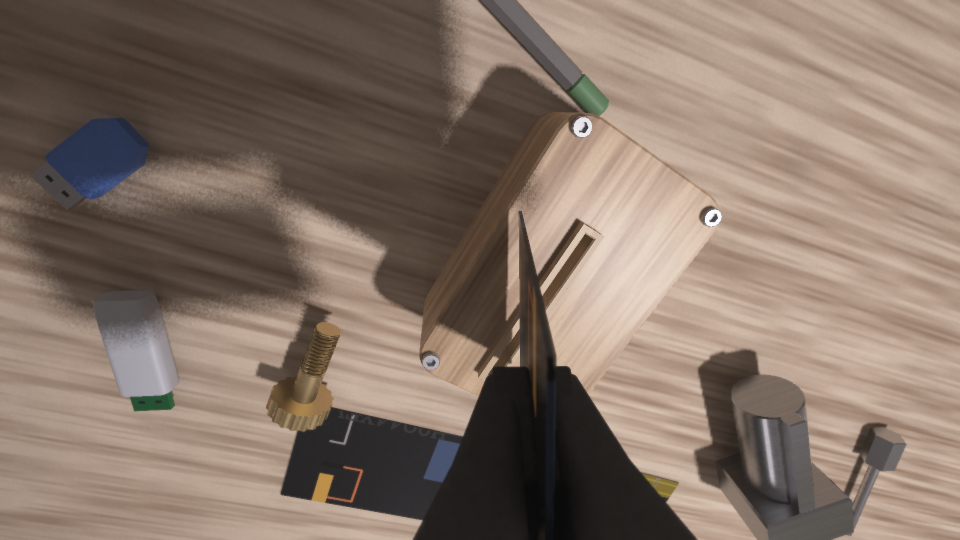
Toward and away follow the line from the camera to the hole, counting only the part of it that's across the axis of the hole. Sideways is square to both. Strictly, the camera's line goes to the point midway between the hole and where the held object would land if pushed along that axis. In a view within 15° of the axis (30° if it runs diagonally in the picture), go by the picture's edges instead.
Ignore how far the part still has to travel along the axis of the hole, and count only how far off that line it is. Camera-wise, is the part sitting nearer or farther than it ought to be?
nearer
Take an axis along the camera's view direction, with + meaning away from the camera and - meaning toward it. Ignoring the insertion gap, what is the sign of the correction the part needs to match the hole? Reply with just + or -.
+
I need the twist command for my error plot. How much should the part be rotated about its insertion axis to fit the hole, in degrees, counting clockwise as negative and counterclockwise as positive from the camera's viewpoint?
-33°
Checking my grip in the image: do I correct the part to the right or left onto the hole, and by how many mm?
Right, 3.6 mm
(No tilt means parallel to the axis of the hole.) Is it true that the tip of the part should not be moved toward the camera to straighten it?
No
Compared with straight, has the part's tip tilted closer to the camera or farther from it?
Farther from the camera.
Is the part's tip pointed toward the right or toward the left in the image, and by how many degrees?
Toward the right, 5°
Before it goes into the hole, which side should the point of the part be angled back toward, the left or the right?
It should be angled back toward the left.
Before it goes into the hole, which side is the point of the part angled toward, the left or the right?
It's angled toward the right.
